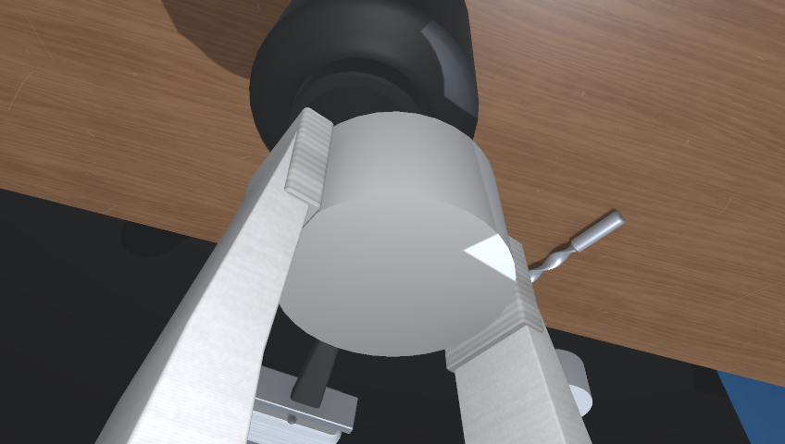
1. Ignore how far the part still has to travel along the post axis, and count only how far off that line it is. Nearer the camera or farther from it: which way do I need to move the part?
Farther from it.

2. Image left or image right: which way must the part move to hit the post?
Image left

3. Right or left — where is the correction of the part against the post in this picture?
Left

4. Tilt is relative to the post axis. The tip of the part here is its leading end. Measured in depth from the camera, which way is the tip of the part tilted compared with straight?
Toward the camera

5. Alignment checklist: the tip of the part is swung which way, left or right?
left

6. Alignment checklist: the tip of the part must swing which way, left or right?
right
